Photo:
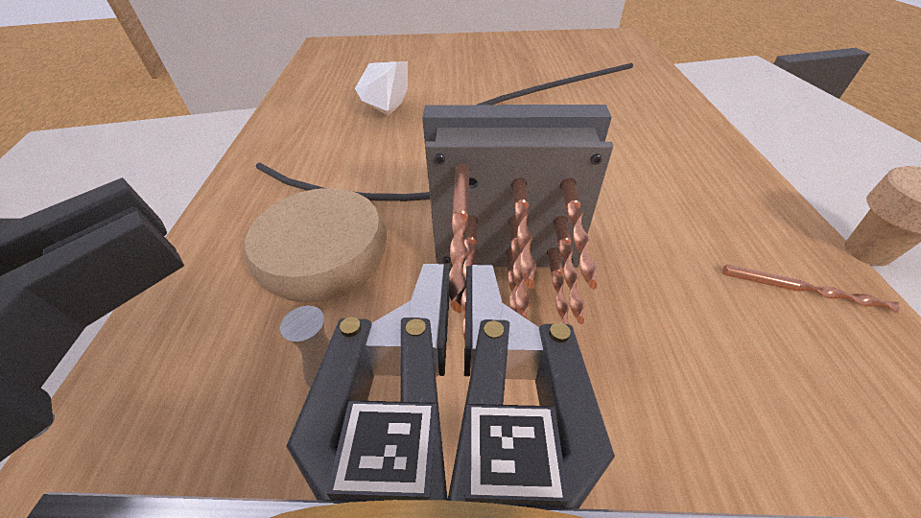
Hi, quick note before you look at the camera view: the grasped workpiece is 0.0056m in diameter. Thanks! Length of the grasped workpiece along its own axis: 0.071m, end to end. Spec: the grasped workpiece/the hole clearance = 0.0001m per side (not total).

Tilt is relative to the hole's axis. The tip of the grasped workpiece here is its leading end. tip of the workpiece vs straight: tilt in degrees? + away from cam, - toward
+4°

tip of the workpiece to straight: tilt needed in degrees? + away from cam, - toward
-4°

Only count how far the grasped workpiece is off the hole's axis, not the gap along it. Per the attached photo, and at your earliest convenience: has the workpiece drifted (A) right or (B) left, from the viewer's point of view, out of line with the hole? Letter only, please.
B

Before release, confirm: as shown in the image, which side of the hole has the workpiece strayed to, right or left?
Left

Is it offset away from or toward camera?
Toward

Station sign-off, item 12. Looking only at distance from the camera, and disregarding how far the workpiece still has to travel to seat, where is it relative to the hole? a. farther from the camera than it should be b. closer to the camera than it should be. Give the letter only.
b

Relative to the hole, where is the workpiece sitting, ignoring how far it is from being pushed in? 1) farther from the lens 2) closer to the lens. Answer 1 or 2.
2
